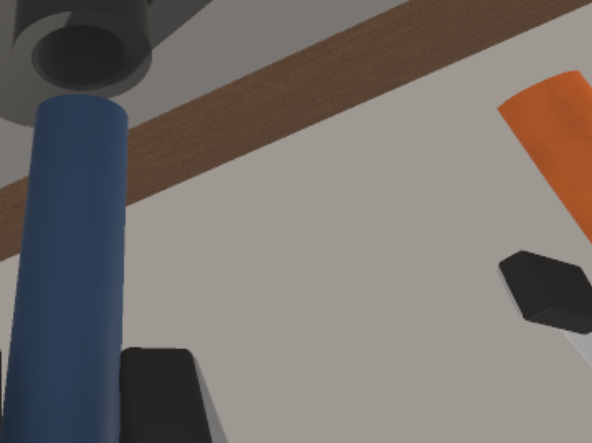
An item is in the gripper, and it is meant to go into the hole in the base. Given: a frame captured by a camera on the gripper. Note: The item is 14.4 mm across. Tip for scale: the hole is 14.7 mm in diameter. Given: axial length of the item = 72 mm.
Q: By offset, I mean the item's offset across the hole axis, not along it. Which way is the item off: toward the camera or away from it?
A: Away from the camera, 4.8 mm.
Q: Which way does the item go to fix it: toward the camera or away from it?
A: Toward the camera, 4.8 mm.
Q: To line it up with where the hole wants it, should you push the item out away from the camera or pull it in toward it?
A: Pull in
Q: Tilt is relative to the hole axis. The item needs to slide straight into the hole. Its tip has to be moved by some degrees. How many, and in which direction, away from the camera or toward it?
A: 8 degrees, away from the camera.
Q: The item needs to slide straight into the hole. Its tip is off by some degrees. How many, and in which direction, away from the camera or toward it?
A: 8 degrees, toward the camera.
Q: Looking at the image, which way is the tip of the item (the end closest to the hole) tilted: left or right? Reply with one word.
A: right
